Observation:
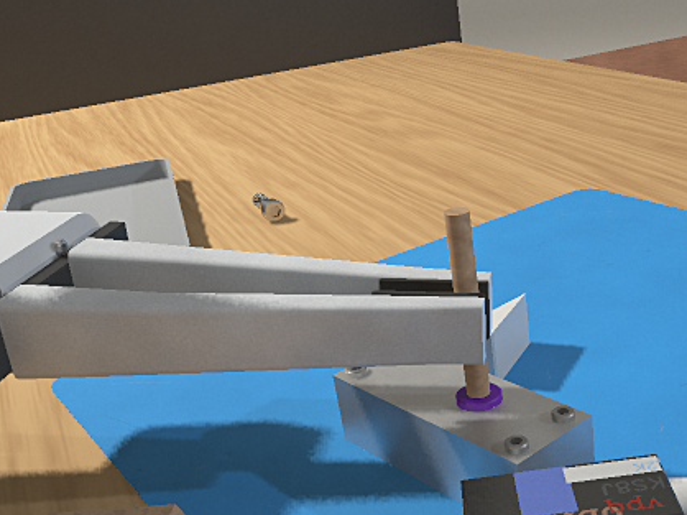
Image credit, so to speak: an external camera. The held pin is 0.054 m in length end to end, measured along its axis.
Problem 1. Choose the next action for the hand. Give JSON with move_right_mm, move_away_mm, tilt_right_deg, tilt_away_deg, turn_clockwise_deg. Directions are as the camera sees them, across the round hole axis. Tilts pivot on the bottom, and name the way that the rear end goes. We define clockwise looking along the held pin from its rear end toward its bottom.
{"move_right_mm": 0.0, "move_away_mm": 0.1, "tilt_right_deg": 0, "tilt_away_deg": 0, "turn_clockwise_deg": 0}
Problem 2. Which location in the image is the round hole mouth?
[478, 392]
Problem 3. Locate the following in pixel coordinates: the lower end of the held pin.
[478, 392]
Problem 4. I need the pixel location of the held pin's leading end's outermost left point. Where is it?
[466, 393]
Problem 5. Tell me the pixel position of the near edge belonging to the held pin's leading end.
[479, 398]
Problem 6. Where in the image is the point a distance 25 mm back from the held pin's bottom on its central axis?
[468, 312]
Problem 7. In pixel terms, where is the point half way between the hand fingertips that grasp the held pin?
[487, 317]
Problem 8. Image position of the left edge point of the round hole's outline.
[466, 394]
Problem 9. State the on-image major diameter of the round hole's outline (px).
24
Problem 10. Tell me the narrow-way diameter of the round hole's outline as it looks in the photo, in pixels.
12
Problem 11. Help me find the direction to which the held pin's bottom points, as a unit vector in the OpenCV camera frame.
[0.10, 0.89, 0.44]
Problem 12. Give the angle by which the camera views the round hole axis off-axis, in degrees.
61
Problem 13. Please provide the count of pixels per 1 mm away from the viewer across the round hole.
1.7
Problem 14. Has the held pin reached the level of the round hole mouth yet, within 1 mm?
yes
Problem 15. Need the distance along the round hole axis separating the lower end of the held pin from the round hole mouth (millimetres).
0.2
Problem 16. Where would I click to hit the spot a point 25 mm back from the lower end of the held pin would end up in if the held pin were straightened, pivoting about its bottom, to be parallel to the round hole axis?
[469, 312]
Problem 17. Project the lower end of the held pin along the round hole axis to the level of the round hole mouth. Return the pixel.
[478, 392]
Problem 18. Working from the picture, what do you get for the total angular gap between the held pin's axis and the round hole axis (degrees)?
0
